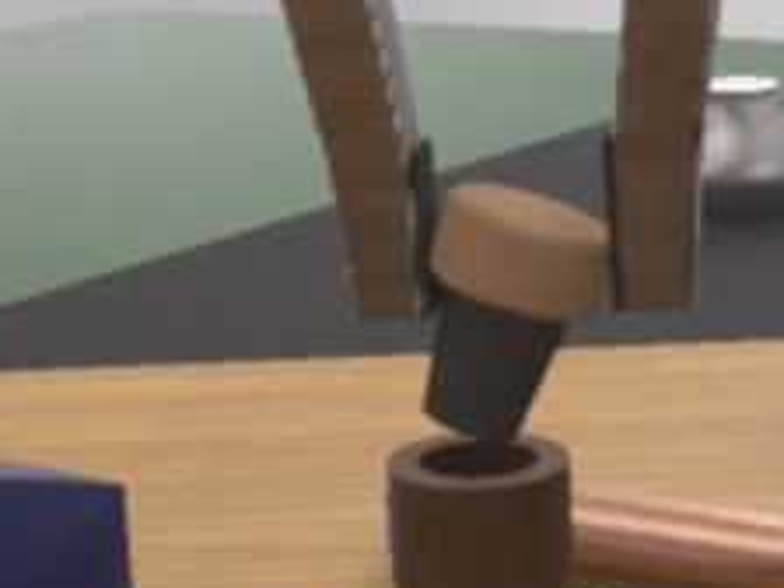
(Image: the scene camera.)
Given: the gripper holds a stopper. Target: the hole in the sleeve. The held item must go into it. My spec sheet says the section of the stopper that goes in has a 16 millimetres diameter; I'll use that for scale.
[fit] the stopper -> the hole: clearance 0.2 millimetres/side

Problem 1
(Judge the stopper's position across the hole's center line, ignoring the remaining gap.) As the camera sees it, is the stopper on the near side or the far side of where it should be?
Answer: the near side

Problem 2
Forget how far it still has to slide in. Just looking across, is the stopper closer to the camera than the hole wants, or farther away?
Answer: closer

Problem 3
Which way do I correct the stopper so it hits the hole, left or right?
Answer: right

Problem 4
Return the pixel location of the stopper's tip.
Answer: (470, 421)

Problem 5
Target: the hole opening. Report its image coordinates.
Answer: (478, 458)

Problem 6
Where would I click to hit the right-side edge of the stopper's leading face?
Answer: (518, 434)

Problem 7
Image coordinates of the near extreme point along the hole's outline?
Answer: (479, 478)

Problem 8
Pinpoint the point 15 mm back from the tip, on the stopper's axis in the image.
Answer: (503, 313)

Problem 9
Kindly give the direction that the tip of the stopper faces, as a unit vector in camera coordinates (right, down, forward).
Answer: [-0.28, 0.93, 0.24]

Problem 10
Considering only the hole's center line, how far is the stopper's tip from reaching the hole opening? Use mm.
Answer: 8 mm

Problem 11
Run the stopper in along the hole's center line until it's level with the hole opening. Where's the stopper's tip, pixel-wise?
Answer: (472, 483)

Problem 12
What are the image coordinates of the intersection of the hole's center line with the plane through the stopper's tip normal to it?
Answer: (475, 398)
